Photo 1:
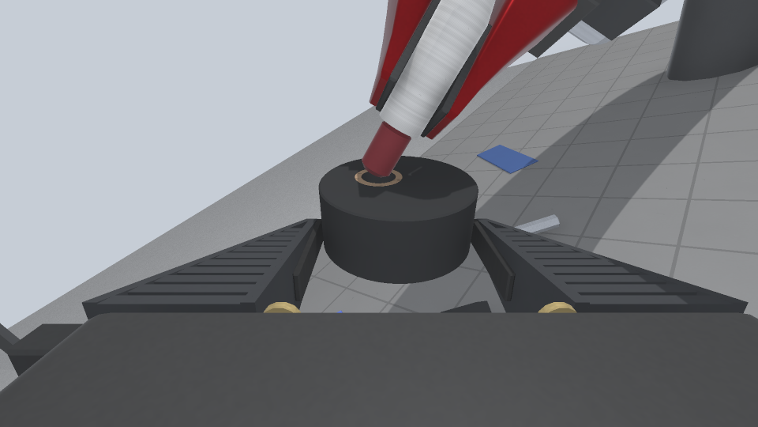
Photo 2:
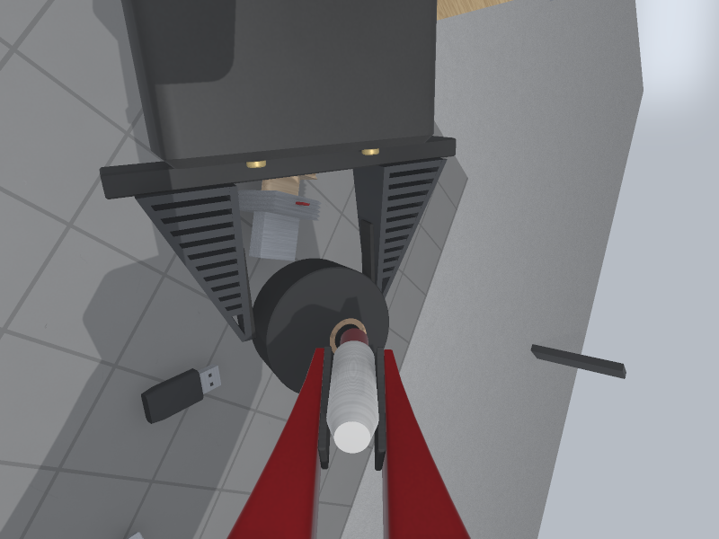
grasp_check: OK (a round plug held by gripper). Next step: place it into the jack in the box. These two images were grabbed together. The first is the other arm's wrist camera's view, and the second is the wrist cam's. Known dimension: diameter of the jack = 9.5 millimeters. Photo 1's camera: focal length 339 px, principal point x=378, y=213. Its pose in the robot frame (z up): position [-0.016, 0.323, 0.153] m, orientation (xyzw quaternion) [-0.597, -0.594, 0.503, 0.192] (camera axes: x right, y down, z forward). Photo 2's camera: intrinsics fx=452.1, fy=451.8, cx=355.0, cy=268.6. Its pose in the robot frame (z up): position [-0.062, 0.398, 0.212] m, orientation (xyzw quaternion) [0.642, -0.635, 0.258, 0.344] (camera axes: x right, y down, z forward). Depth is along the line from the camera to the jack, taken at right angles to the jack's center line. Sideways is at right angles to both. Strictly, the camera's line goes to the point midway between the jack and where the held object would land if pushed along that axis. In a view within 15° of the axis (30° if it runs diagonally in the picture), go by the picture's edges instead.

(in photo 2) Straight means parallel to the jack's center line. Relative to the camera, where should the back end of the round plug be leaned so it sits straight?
Away from the camera

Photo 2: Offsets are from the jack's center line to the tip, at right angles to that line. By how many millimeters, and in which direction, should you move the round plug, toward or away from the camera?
1.1 mm toward the camera

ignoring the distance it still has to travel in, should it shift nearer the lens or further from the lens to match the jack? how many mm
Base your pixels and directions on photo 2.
nearer the lens, 1.1 mm

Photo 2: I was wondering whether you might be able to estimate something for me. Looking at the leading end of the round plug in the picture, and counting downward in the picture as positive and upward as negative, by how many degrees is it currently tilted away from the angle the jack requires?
-20°

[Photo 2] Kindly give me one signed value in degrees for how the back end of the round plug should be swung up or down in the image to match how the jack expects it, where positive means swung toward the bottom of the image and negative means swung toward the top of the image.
-20°
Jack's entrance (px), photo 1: x=378, y=176
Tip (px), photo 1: x=373, y=170
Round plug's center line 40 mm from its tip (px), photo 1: x=457, y=24
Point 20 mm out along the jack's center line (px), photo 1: x=378, y=101
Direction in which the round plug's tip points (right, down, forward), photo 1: [-0.48, 0.77, 0.41]
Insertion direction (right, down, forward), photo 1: [0.00, 0.88, 0.48]
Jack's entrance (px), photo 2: x=348, y=338
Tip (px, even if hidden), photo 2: x=354, y=339
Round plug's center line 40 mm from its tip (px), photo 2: x=352, y=411
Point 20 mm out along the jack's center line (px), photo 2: x=381, y=360
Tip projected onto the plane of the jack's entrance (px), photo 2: x=352, y=338
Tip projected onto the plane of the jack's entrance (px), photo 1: x=373, y=176

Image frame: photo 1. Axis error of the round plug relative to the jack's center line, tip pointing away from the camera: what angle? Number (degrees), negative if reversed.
0
